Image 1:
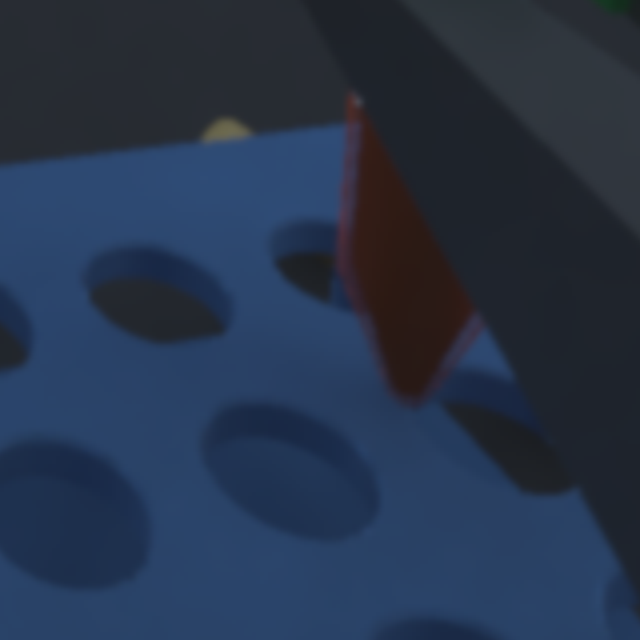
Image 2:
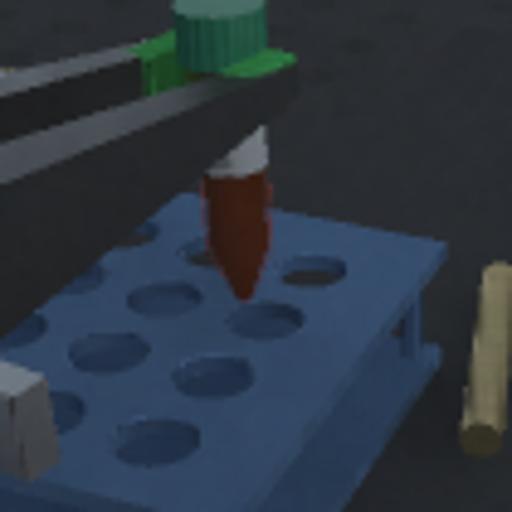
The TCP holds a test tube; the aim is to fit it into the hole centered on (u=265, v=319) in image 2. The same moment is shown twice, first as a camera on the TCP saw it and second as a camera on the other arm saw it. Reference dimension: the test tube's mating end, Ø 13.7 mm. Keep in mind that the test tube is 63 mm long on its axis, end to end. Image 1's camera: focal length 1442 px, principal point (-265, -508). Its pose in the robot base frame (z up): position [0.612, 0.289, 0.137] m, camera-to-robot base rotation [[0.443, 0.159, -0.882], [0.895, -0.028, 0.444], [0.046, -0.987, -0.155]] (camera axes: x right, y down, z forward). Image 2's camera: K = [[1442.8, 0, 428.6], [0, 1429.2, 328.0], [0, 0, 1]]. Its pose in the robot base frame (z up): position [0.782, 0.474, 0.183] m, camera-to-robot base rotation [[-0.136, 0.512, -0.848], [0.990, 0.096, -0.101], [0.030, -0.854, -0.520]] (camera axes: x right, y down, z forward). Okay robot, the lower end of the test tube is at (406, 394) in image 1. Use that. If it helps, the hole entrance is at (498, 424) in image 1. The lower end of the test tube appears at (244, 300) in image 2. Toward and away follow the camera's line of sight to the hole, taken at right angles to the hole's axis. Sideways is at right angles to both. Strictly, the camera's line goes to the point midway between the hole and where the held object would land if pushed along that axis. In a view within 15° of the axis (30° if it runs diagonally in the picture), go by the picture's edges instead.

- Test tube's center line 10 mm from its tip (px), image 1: (413, 301)
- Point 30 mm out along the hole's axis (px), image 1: (540, 134)
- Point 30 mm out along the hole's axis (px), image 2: (260, 186)
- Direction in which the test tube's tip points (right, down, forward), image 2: [0.01, 0.87, 0.50]
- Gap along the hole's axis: 0.6 mm
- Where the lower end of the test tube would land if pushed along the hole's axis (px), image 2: (244, 302)
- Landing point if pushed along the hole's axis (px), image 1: (405, 399)
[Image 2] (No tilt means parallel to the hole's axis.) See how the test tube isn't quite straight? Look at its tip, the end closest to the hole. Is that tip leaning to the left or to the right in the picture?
Right
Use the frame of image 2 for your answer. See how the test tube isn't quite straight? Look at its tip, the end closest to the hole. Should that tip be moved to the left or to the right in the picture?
Left
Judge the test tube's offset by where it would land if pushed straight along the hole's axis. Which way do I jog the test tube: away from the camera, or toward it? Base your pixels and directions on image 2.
toward
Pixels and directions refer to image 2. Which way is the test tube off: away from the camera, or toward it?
away
